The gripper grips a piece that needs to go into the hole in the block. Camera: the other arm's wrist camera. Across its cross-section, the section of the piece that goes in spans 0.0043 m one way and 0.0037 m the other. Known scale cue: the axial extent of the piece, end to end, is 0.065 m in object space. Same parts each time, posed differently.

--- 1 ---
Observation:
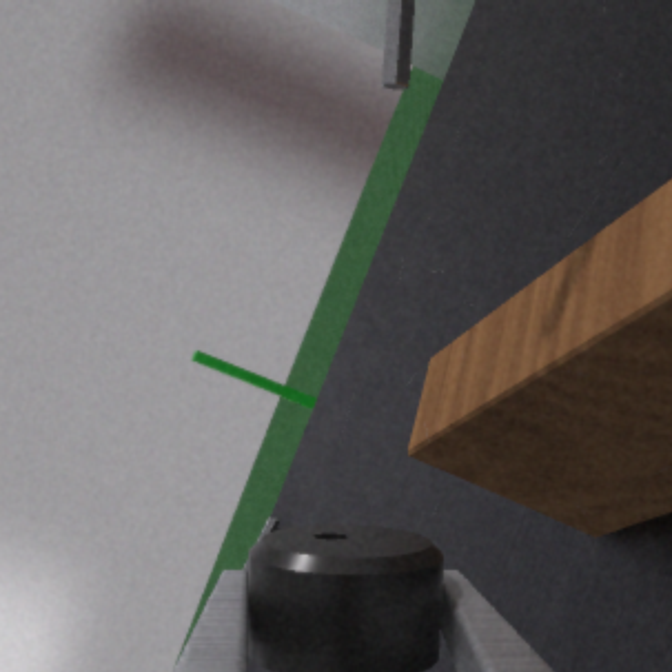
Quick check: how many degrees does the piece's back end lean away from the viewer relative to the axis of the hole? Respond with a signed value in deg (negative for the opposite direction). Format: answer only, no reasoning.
-0.2
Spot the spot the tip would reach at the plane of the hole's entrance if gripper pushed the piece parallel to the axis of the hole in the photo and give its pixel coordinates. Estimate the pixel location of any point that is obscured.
(390, 535)

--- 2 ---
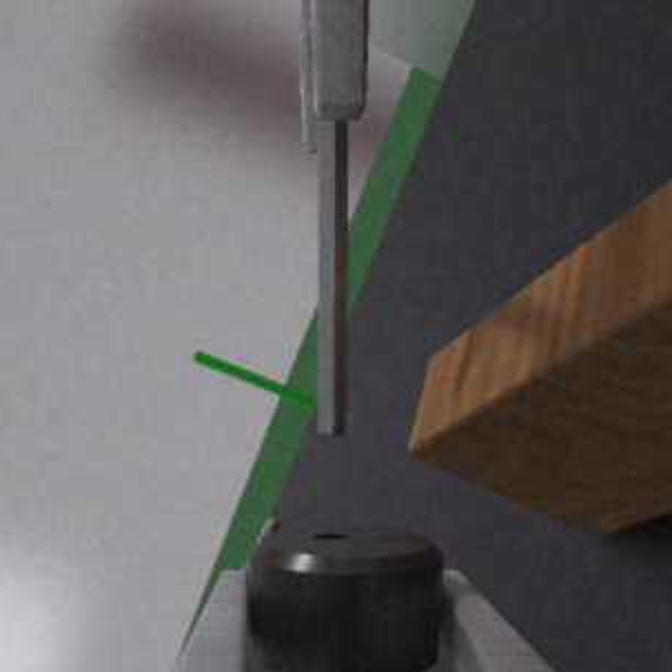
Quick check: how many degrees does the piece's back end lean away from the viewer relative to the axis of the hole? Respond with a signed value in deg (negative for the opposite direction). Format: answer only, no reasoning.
0.0
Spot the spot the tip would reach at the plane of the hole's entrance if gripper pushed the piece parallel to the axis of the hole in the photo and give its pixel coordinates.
(330, 536)

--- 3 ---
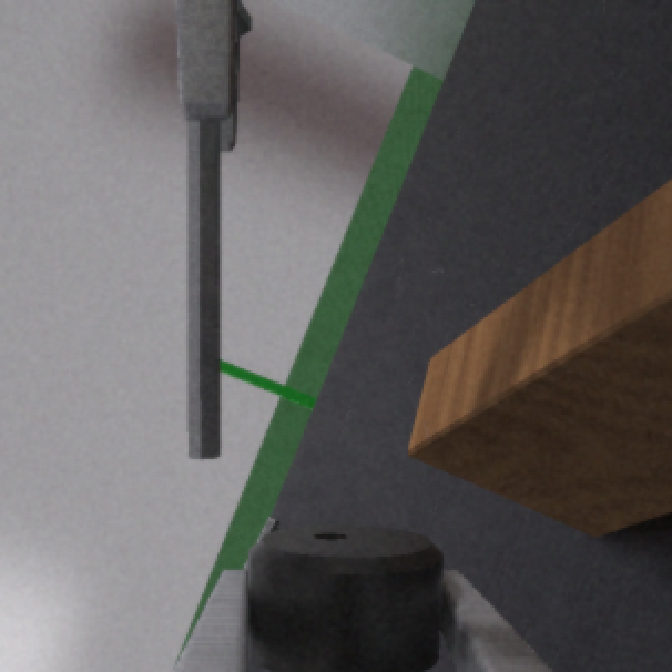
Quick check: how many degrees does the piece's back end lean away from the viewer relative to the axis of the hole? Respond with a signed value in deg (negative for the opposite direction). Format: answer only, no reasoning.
0.0
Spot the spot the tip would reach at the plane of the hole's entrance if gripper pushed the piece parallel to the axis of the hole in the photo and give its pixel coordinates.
(205, 550)
